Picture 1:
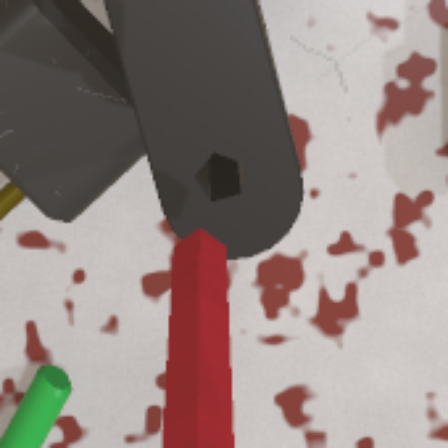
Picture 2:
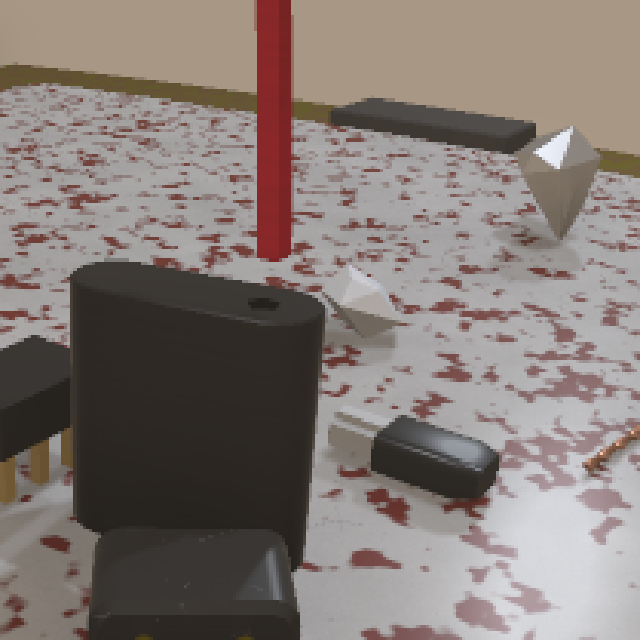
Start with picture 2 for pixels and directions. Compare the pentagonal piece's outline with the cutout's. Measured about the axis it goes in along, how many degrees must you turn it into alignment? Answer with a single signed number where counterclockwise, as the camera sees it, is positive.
+15 degrees

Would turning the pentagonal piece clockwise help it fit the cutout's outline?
No.

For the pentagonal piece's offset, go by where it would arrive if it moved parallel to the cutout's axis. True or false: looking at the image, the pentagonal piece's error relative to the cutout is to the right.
True

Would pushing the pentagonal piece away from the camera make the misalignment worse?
No

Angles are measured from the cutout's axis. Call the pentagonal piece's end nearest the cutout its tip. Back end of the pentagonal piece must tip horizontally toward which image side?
Right
